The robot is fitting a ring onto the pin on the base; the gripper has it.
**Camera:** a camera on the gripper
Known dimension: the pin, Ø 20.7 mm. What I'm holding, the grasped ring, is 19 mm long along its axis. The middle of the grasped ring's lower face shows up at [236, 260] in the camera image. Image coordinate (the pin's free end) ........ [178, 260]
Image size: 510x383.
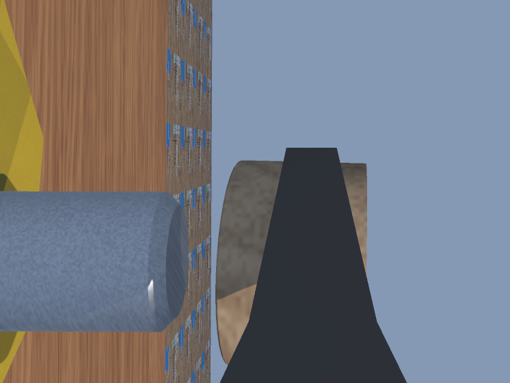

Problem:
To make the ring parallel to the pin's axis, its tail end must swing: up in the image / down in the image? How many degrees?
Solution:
up, 2 degrees

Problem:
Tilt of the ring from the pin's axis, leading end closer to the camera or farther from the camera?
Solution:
farther

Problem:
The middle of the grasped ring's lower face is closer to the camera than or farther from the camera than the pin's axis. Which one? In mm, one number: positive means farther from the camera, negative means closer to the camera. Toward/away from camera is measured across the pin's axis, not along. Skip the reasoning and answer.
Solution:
0

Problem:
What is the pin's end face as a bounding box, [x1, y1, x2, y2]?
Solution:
[165, 205, 188, 317]

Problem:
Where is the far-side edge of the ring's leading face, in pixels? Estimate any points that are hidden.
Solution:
[252, 260]

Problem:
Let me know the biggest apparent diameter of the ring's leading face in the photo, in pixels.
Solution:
205 px

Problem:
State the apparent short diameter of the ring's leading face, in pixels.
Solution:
36 px

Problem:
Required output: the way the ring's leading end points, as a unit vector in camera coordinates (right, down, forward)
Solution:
[-1.00, -0.02, 0.08]

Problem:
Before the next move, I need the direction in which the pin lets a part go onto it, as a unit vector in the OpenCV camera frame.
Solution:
[-1.00, 0.00, 0.01]

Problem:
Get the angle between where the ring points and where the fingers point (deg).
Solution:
86 degrees

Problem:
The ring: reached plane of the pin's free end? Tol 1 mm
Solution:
no

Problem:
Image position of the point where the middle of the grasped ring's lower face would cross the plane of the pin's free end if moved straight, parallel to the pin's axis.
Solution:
[178, 260]
